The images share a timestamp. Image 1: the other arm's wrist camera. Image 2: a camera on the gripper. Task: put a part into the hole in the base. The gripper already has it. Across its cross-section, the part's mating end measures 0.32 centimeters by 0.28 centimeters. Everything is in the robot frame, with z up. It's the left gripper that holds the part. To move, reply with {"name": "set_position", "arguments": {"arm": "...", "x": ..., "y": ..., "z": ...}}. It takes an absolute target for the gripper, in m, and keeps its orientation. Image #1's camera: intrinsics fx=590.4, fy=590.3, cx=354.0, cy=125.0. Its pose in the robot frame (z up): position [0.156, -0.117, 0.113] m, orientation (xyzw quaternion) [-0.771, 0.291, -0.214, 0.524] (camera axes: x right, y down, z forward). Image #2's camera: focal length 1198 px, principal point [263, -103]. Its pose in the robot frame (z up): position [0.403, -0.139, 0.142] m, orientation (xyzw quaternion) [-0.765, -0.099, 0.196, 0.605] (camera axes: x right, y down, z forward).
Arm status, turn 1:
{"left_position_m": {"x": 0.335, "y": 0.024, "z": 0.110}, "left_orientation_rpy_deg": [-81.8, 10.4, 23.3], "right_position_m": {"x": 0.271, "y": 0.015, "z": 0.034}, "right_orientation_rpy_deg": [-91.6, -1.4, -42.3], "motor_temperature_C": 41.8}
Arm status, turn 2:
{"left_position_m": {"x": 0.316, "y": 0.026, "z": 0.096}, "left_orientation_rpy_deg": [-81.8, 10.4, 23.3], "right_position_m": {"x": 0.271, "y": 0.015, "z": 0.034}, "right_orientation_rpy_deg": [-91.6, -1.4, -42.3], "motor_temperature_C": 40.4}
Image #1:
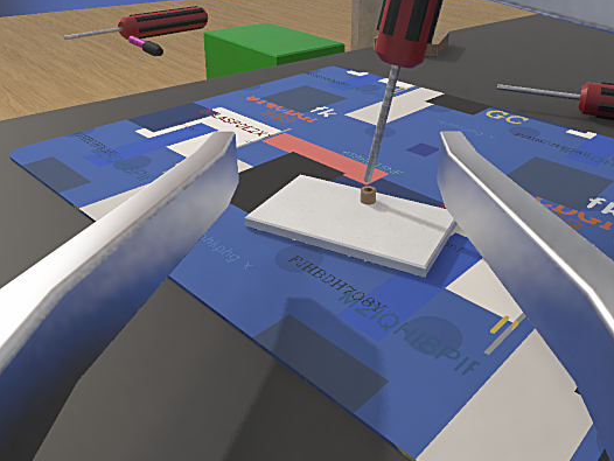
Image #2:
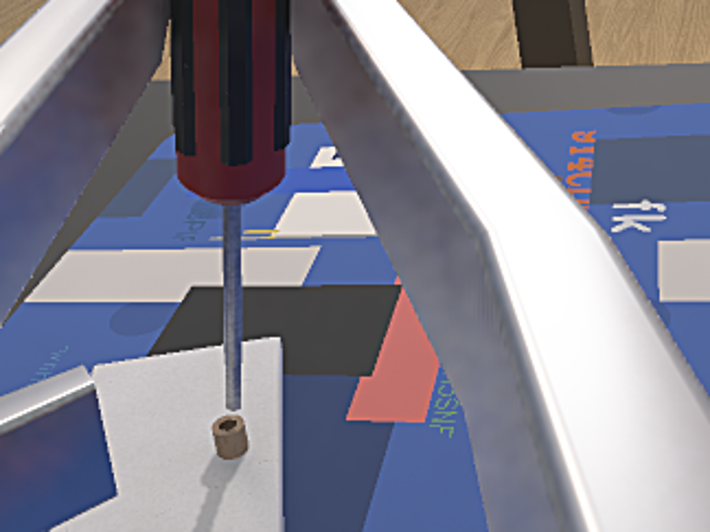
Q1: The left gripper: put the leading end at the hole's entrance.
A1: {"name": "set_position", "arguments": {"arm": "left", "x": 0.315, "y": 0.024, "z": 0.093}}
